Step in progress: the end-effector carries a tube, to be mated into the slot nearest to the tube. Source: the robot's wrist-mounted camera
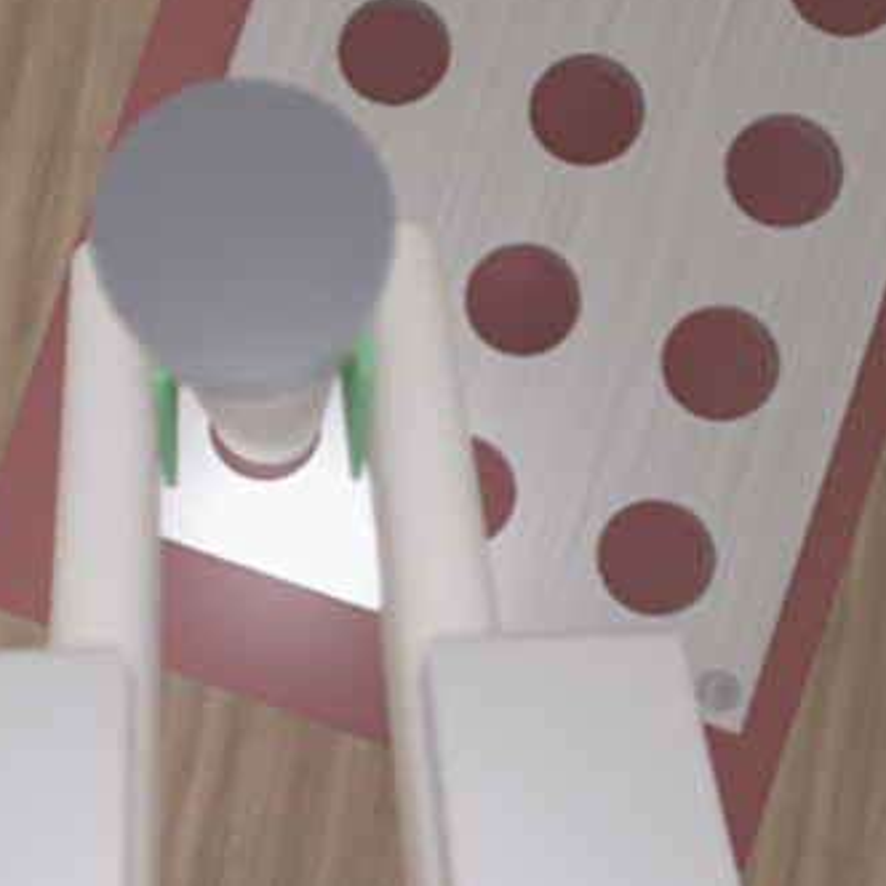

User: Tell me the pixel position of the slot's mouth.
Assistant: (265, 426)

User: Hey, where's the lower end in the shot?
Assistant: (268, 407)

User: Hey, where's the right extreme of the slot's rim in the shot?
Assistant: (323, 425)

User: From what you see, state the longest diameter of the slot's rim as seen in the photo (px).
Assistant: 116 px

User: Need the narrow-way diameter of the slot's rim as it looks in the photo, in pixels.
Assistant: 114 px

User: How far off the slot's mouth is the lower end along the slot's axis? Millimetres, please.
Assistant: Hard to tell when looking along the axis: probably 18 to 41 mm. A look from the side would settle it.

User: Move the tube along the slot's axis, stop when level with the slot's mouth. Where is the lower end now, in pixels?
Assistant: (271, 422)

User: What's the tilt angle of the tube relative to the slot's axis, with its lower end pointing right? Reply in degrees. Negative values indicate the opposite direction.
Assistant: 0.0

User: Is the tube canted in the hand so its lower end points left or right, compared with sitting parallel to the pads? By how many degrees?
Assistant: right, 2.0°
